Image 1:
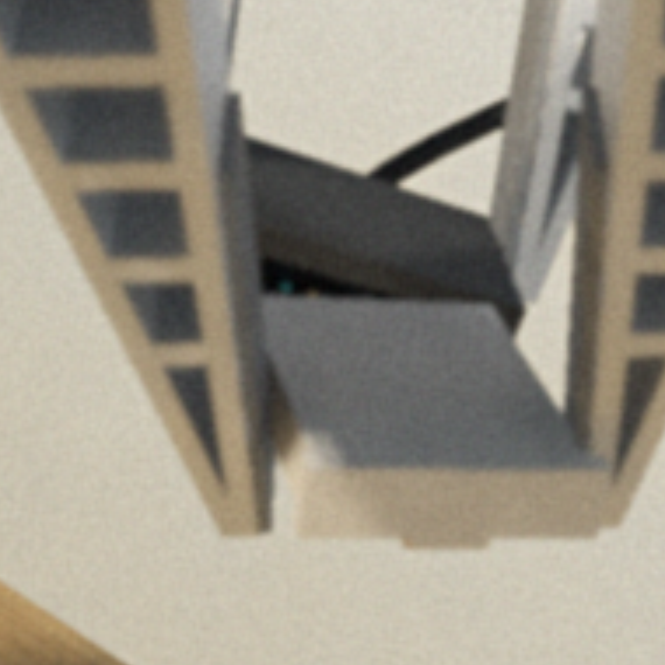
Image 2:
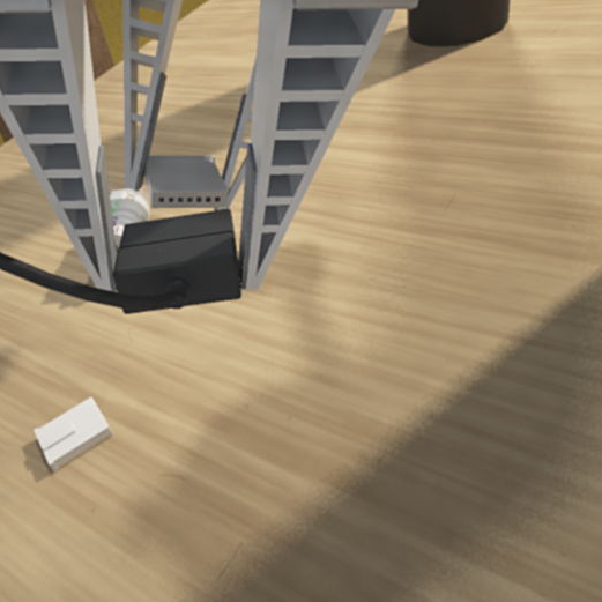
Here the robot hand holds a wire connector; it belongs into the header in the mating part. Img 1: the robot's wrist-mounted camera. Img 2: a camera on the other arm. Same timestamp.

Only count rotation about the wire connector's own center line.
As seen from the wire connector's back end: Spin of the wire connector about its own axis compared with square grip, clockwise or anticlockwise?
clockwise
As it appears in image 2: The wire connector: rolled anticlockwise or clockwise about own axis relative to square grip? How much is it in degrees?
anticlockwise, 10 degrees
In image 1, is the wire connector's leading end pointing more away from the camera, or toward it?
away
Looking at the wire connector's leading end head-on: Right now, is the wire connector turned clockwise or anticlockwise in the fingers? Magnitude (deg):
anticlockwise, 10 degrees
